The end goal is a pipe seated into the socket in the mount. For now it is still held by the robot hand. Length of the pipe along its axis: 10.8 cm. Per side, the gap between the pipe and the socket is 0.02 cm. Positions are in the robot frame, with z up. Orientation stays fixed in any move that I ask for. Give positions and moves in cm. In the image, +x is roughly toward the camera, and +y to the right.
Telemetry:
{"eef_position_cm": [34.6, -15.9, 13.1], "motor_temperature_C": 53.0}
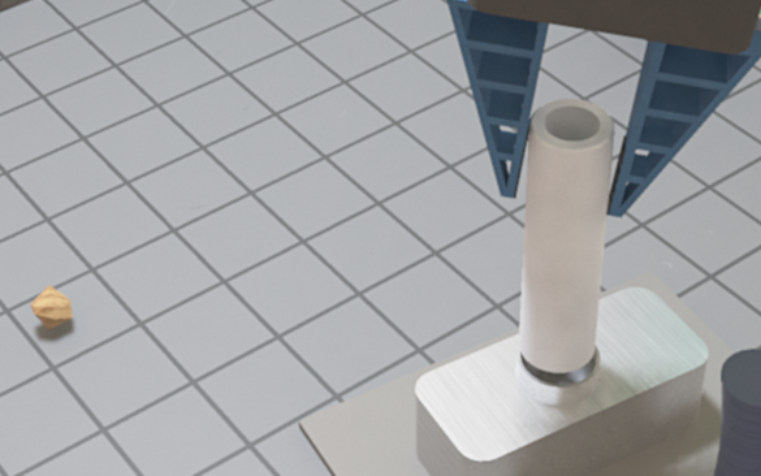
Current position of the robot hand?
[34.6, -15.9, 13.1]
